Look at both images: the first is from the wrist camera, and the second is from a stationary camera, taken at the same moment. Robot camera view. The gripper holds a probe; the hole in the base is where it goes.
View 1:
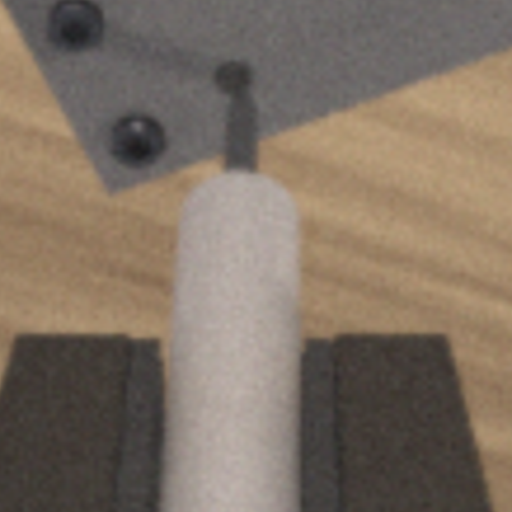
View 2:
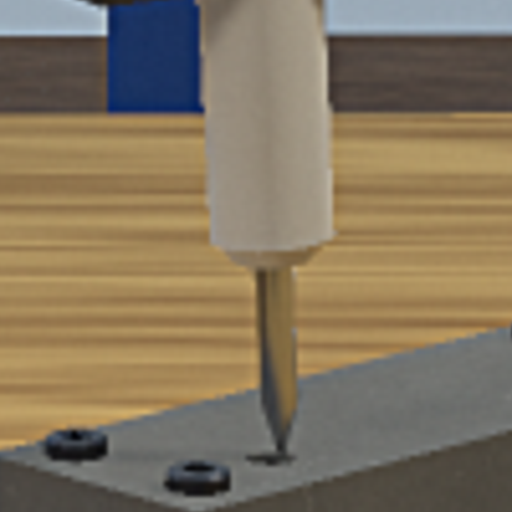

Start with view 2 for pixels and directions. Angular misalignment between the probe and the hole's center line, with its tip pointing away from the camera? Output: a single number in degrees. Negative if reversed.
1
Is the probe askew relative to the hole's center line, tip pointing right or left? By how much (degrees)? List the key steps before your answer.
Tip at (282, 455)
30 mm back along its center line: (266, 114)
If it were straight, that would be at (287, 112)
The difference has a component of 20.8 px left
At about 12.05 px/mm, that's 20.8 / 12.05 = 1.7 mm
Its rear end leans asin(1.7 / 30) = 3° that way, so its tip points right
Final answer: 3° right
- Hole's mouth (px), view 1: (233, 79)
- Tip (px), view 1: (243, 81)
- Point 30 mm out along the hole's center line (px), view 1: (247, 305)
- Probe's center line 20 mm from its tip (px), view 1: (238, 224)
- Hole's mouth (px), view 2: (271, 457)
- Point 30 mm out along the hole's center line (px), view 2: (276, 114)
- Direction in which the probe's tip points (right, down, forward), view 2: [0.10, 0.95, 0.31]
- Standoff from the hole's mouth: 0.2 mm
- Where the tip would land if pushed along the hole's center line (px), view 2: (282, 457)
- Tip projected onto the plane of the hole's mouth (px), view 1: (243, 80)
